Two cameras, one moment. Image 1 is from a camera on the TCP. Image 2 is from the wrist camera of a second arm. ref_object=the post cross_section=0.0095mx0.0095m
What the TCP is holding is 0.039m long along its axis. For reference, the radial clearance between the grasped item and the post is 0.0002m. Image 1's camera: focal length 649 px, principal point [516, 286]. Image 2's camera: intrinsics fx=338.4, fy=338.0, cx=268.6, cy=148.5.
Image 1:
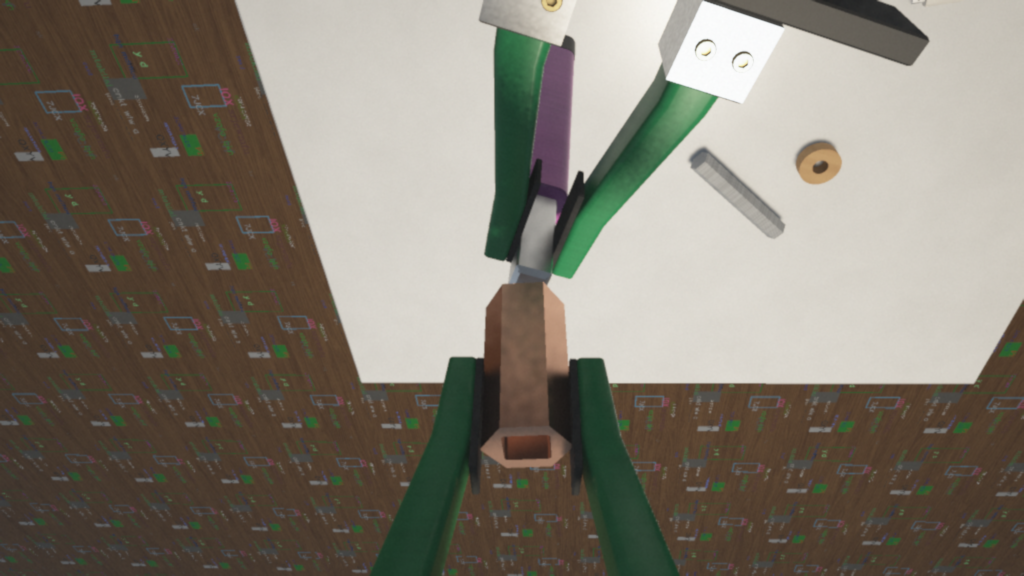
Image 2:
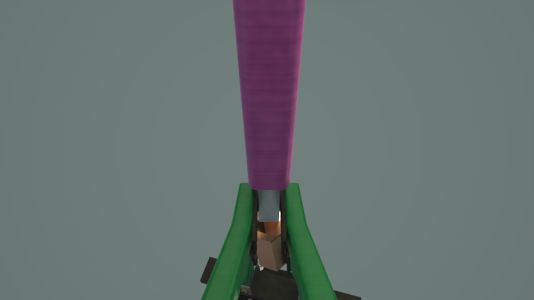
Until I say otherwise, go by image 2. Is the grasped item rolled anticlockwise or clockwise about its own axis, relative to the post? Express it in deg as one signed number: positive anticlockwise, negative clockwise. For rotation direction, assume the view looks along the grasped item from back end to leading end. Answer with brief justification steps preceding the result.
Across its leading end, its midline runs from [249, 218] to [285, 229]
Matched to the post, that would run from [248, 224] to [286, 222]
So it's rolled about 20° anticlockwise
=> 20
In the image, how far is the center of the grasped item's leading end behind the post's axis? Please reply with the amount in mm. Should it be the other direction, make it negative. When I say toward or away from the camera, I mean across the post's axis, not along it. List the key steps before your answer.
Image 2: leading end at [267, 223], post at [269, 213]
Image 1: leading end at [524, 305], post at [529, 285]
Let g be the gap along the axis, d the offset away from image 2's camera, and s the offset to the right in image 2
s ≈ -0.8 mm
In image 2 it looks 4.7 mm out along the axis: 0.47 g - 0.88 d = 4.7
In image 1 it looks 4.9 mm out along the axis: 0.72 g + 0.68 d + 0.16 s = 4.9
Solving: g = 8.0 mm, d = -1.1 mm
=> -1.1
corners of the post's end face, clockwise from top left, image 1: [518, 270], [548, 278], [539, 298], [510, 291]
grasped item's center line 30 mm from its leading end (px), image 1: [526, 411]
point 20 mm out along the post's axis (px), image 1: [522, 346]
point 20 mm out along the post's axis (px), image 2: [269, 232]
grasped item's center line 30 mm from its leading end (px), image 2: [272, 248]
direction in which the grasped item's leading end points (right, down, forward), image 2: [-0.09, -0.62, -0.78]
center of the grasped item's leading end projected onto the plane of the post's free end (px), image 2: [267, 215]
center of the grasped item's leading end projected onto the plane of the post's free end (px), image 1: [527, 281]
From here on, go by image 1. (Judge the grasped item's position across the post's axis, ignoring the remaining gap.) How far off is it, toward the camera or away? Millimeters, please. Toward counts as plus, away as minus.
+1.2 mm
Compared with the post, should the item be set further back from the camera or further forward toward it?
Further back
